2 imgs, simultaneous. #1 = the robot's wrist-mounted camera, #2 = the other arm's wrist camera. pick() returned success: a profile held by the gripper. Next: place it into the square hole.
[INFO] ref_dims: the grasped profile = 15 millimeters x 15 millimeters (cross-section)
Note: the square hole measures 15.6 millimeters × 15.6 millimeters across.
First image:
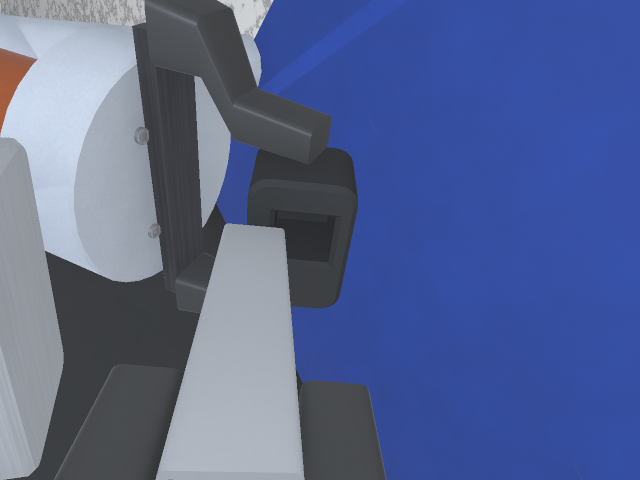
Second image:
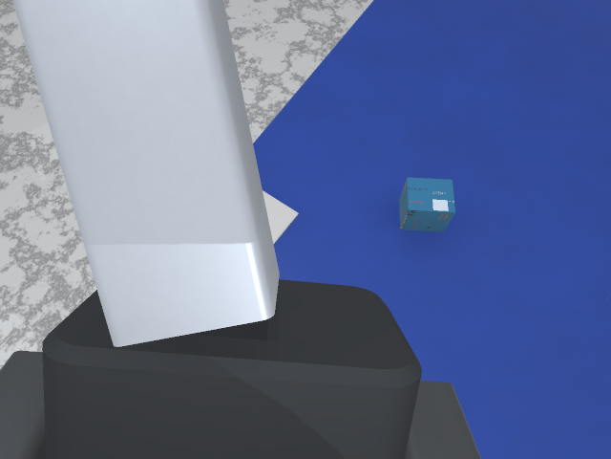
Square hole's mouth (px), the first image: (302, 240)
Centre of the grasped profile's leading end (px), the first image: (252, 253)
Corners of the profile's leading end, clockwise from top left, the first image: (224, 223), (285, 228), (279, 281), (221, 277)
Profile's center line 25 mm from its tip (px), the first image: (248, 302)
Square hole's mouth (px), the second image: (212, 303)
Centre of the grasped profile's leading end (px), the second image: (207, 303)
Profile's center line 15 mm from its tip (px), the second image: (173, 162)
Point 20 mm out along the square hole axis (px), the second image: (222, 155)
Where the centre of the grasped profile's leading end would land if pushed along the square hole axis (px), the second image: (204, 350)
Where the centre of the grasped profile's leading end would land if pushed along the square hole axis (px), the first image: (255, 239)
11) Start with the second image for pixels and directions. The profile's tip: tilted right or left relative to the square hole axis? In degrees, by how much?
16.3° right
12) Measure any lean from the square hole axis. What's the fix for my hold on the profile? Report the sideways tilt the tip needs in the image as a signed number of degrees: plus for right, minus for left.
-16.3°
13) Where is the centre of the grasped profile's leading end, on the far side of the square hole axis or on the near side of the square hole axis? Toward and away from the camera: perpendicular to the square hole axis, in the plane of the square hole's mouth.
Near side
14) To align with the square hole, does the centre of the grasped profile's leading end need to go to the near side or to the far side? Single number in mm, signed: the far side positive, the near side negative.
12.6
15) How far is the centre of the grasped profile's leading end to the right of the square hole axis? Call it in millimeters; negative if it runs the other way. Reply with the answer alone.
-0.5
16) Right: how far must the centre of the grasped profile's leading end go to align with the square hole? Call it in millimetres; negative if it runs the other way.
0.5
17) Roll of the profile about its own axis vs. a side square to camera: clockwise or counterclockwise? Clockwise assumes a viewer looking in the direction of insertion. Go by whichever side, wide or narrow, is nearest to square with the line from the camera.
Clockwise
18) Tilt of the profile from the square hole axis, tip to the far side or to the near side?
Near side
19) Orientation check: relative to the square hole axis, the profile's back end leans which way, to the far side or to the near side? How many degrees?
5.8° to the far side
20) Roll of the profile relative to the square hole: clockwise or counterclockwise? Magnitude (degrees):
1.6° clockwise
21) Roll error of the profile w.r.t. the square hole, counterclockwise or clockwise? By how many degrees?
1.6° clockwise
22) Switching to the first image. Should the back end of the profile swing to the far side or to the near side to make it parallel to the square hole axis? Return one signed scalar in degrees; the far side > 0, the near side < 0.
17.0
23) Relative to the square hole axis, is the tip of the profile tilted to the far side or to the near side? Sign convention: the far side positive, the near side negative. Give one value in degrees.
17.0
